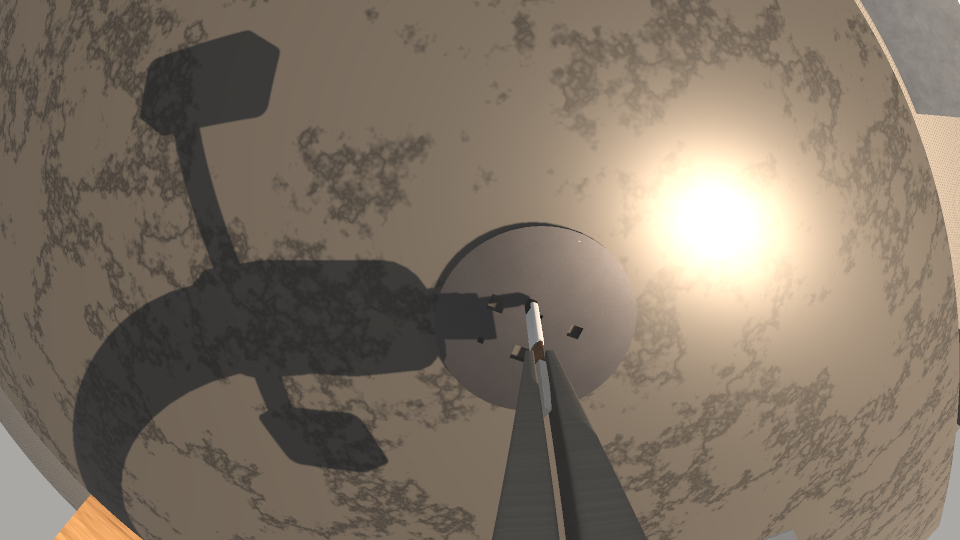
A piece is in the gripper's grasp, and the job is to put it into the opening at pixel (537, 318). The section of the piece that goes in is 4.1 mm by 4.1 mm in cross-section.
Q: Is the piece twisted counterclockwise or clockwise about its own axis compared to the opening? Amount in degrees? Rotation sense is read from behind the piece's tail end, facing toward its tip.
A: Can't tell exactly from this view: probably between 9° clockwise and 20° counterclockwise. I'd look again from closer, or from another side.

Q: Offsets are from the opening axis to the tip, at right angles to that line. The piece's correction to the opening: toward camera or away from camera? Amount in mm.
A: Away from camera, 9.9 mm.

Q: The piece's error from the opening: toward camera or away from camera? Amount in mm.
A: Toward camera, 9.9 mm.

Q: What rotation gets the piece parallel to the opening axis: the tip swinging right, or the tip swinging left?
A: Left

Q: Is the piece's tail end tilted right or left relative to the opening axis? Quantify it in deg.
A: Left, 5°

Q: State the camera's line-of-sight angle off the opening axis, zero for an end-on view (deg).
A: 26°

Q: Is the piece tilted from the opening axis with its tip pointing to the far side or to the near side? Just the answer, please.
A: Near side

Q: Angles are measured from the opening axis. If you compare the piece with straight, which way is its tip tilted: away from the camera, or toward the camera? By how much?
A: Toward the camera, 14 degrees

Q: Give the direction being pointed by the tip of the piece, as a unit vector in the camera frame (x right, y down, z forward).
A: [0.02, -0.54, 0.84]

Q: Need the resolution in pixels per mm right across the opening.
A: 2.2

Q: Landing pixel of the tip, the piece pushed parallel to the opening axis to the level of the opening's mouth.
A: (530, 299)

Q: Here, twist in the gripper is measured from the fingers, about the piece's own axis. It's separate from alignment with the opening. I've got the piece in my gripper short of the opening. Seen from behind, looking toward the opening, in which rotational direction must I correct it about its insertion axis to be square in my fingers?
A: Counter-clockwise

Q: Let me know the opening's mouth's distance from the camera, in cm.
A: 18.0 cm

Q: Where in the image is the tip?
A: (530, 301)
